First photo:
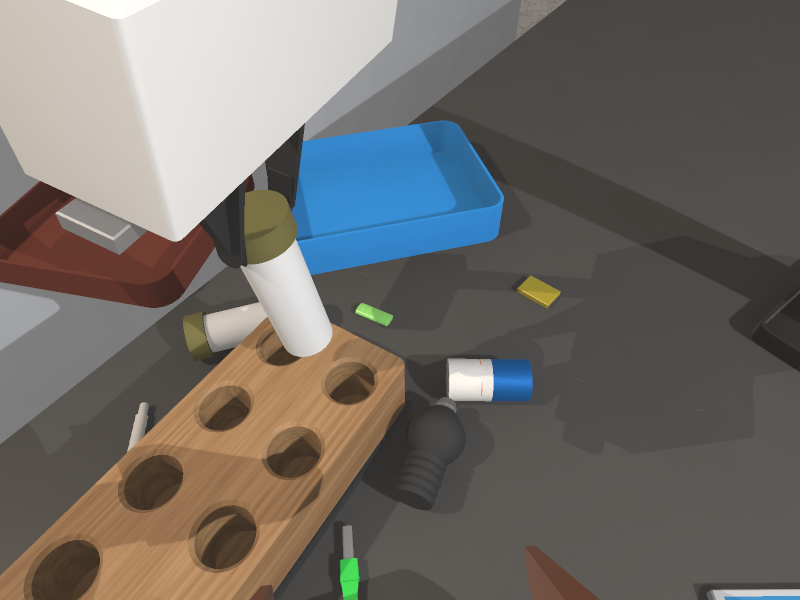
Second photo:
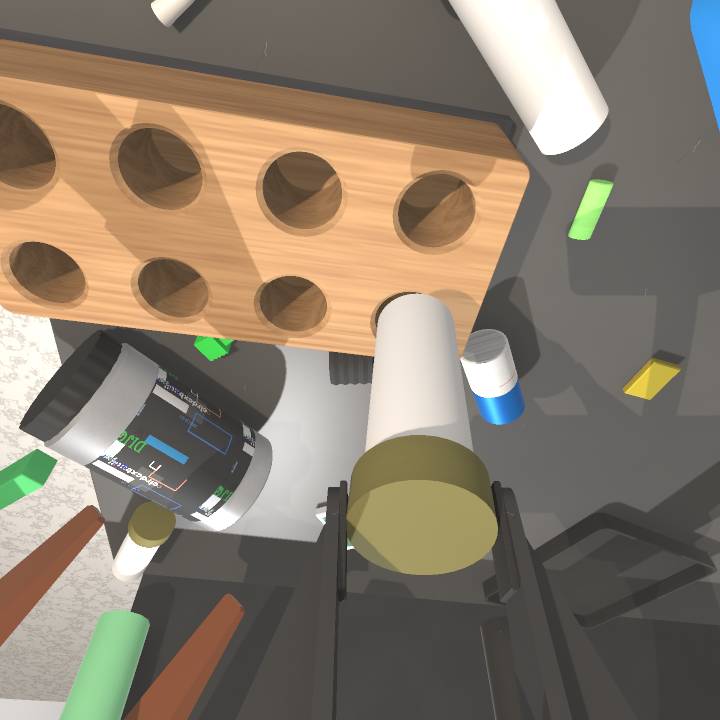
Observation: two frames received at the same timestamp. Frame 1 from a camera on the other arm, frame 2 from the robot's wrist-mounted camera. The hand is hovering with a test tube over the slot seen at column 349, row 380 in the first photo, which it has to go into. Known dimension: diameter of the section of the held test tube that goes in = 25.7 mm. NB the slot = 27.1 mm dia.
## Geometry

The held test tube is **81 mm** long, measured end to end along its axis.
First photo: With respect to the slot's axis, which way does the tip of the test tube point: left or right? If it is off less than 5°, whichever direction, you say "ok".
Right
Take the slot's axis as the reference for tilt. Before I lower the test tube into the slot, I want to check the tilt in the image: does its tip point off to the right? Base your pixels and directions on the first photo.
Yes
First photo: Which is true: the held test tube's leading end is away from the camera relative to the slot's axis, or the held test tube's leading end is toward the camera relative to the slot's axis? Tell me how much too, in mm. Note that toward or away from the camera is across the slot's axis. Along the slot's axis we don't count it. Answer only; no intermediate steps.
Away, 11.6 mm
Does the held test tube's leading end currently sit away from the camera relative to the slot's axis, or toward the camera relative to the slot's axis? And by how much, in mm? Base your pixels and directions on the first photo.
Away, 11.6 mm
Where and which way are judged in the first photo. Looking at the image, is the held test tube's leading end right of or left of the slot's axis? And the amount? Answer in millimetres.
Left, 16.4 mm
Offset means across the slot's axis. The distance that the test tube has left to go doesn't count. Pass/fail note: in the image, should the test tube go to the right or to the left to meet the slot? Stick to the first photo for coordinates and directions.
To the right
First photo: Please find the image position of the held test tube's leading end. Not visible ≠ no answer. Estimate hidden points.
(308, 336)
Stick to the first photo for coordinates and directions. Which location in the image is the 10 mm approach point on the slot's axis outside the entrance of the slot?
(347, 369)
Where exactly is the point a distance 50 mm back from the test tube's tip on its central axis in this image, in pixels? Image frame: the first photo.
(276, 269)
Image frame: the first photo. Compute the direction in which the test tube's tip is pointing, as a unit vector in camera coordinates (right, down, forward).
[0.15, 0.64, 0.75]
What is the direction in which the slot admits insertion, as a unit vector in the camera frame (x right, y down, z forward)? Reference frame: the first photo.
[0.02, 0.67, 0.74]
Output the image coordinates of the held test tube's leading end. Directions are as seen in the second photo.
(415, 326)
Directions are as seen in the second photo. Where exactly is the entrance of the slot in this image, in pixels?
(408, 322)
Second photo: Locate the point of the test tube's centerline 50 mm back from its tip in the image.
(417, 427)
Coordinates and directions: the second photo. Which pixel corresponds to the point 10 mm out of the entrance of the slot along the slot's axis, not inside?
(409, 337)
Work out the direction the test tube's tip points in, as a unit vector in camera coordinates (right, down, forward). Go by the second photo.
[0.08, -0.57, 0.82]
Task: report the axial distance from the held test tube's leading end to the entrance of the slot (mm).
29.2 mm
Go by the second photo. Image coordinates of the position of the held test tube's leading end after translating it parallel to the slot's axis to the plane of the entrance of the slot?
(409, 280)
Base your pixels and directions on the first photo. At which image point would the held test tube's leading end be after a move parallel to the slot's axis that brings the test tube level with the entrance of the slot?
(316, 369)
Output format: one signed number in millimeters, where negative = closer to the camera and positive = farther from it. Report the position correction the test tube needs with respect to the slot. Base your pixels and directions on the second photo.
20.0
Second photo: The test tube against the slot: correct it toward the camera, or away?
away
